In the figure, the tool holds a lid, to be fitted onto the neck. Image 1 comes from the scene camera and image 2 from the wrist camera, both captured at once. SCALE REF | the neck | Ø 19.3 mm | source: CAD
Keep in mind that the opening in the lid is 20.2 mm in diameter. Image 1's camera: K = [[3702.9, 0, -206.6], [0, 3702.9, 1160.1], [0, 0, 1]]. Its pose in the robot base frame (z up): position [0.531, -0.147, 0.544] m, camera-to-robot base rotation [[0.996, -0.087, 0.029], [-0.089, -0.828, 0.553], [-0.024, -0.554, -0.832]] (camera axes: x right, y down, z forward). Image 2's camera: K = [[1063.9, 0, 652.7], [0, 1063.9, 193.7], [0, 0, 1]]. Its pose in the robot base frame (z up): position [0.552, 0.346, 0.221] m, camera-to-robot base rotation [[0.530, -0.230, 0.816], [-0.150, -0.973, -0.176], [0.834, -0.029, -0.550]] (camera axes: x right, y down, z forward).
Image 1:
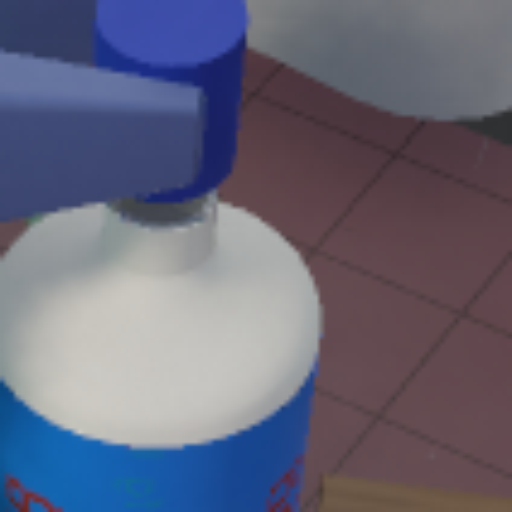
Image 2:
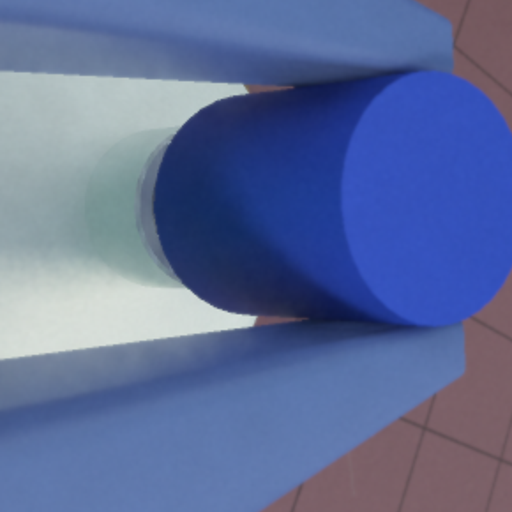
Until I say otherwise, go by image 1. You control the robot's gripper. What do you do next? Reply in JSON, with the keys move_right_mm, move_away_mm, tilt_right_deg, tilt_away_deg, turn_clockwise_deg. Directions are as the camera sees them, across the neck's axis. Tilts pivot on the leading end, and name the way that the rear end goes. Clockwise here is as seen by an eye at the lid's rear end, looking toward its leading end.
{"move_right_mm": 0.4, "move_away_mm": 0.0, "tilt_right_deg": 0, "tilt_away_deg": 0, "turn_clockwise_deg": 0}
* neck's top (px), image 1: (161, 191)
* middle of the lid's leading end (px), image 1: (162, 154)
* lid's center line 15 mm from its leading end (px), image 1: (167, 83)
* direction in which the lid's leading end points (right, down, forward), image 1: [0.03, 0.55, 0.83]
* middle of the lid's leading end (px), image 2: (256, 204)
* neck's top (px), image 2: (215, 206)
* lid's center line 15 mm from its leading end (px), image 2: (346, 201)
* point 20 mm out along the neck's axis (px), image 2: (331, 201)
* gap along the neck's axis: 8.0 mm
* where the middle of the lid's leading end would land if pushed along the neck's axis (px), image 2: (212, 206)
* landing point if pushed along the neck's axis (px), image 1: (159, 191)

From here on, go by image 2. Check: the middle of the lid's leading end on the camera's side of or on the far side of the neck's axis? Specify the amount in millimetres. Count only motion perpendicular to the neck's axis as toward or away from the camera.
0.4 mm to the camera's side
